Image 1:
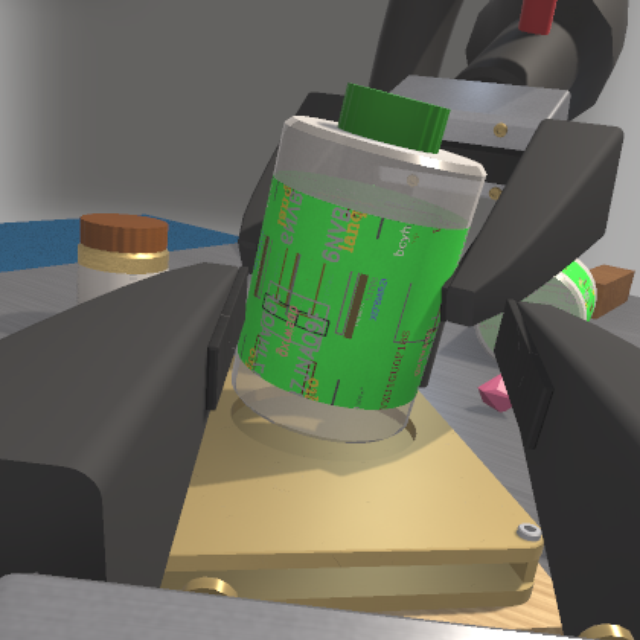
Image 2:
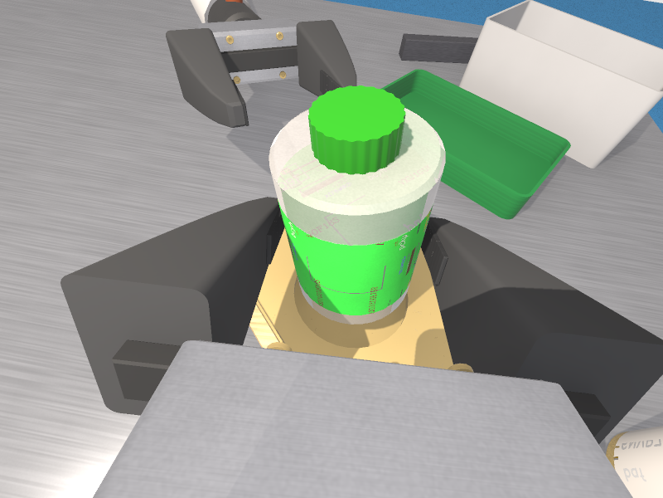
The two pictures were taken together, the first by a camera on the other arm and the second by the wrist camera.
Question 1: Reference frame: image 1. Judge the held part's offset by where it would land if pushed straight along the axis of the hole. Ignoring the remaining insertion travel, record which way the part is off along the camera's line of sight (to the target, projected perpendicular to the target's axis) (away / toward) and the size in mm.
Toward, 5.5 mm

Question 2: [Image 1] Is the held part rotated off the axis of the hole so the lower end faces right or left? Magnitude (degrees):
left, 7°

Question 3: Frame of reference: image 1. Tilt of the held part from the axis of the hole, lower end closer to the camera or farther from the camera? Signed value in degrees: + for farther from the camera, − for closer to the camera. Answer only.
3

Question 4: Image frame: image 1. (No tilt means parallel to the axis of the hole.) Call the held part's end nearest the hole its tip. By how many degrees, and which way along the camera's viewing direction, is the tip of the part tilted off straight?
3° away from the camera
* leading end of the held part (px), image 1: (319, 399)
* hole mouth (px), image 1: (323, 418)
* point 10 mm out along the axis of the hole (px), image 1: (327, 390)
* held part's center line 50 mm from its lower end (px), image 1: (358, 252)
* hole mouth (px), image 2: (351, 291)
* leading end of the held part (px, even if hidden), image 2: (353, 273)
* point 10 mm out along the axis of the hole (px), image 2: (354, 282)
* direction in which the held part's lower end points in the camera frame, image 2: [0.05, 0.58, 0.81]
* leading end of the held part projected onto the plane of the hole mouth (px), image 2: (351, 281)
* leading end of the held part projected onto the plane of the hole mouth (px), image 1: (316, 423)

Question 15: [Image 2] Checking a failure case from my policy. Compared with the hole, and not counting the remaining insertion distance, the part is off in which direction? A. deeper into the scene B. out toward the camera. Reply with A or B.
A

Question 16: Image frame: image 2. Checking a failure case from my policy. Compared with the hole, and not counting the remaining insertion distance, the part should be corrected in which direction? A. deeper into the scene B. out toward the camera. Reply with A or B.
B
